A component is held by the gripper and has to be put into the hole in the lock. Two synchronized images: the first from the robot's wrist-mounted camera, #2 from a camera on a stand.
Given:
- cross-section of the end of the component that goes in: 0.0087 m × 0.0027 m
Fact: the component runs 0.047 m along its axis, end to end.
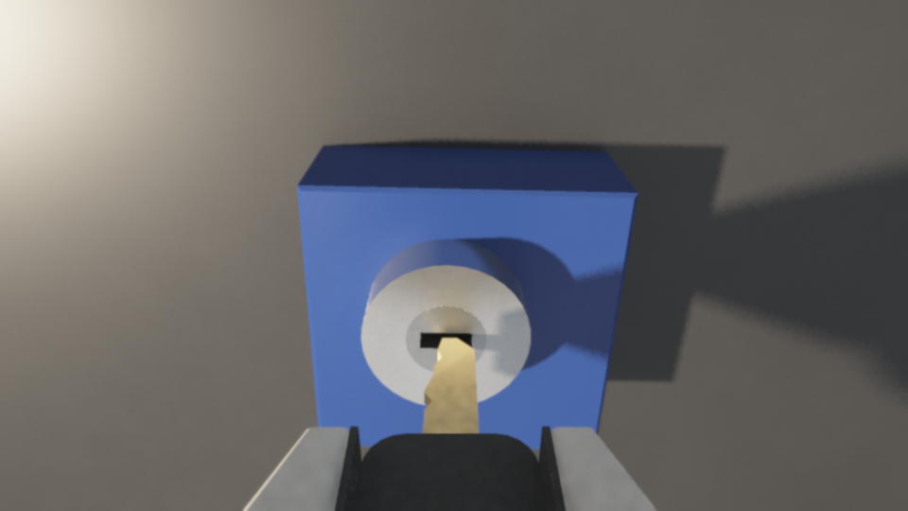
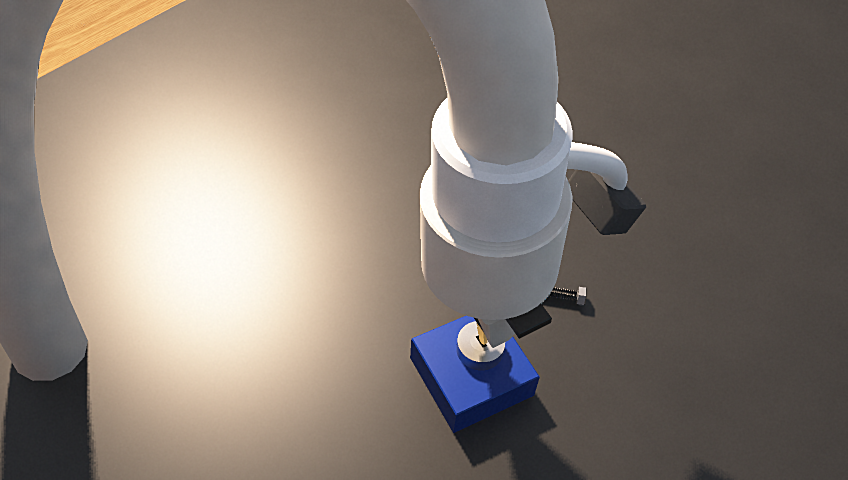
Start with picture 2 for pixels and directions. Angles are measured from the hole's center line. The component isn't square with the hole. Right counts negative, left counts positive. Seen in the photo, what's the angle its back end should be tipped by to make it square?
-6°

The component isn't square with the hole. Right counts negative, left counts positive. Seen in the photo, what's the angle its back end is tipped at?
6°

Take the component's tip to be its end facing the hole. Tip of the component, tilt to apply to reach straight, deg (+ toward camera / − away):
5°

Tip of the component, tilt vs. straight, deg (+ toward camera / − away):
-5°

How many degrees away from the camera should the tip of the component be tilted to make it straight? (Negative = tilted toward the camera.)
-5°
